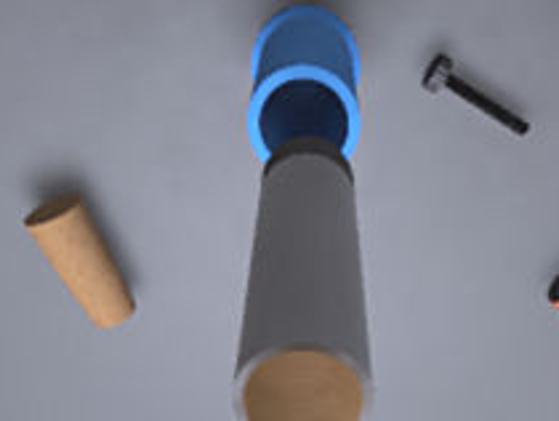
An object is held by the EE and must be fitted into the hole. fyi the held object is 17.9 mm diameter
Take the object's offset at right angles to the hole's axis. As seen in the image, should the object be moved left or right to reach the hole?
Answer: Left
